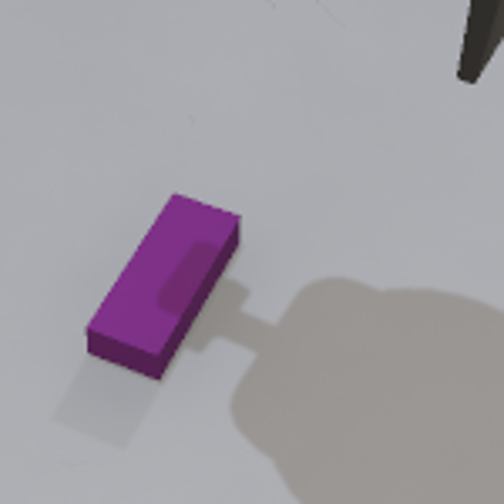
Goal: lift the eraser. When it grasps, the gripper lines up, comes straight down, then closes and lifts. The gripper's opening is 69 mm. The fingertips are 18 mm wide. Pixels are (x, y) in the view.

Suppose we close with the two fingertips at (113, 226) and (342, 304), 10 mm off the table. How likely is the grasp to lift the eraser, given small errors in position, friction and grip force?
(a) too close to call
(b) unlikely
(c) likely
a
